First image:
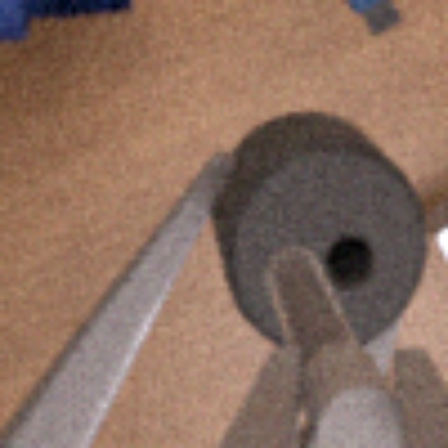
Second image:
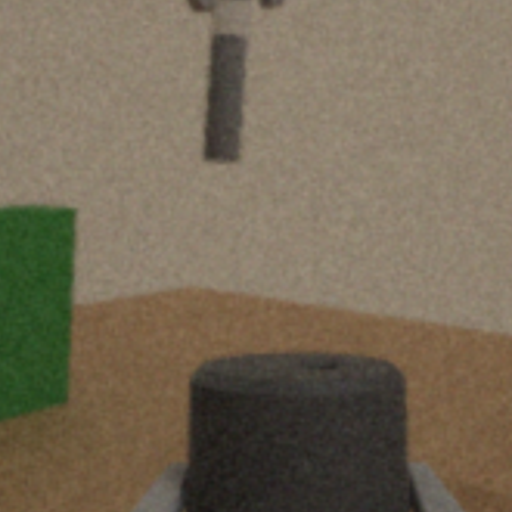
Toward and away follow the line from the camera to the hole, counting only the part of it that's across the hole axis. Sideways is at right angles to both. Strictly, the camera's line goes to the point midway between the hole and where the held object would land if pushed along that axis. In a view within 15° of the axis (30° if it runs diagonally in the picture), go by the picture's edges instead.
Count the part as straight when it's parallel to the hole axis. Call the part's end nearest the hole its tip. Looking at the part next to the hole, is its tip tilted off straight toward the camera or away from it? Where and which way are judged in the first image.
Its tip is tilted off toward the camera.
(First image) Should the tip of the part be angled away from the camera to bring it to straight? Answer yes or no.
yes
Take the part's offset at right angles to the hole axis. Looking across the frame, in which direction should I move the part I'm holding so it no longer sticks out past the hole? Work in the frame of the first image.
To the right.
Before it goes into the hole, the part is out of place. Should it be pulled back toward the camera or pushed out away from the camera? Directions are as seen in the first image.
Pushed out
